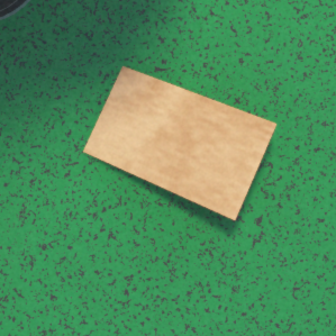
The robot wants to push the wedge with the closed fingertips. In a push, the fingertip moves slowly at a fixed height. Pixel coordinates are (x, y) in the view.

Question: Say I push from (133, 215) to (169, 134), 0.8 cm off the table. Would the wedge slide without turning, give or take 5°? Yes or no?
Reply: No
